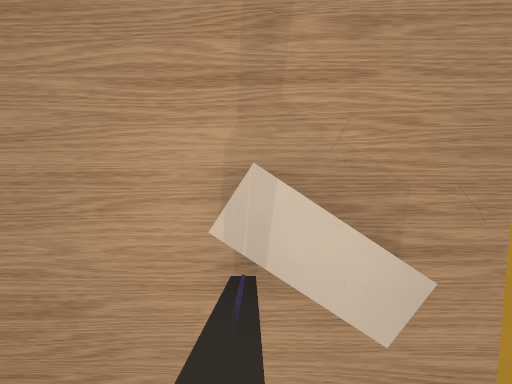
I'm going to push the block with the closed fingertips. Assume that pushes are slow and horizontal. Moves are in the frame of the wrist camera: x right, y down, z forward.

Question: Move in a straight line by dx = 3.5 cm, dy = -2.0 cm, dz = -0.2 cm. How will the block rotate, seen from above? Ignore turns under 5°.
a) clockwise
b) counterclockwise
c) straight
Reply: c

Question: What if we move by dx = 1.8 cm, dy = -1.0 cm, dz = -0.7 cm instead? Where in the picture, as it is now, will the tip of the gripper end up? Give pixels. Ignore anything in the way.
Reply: [276, 274]
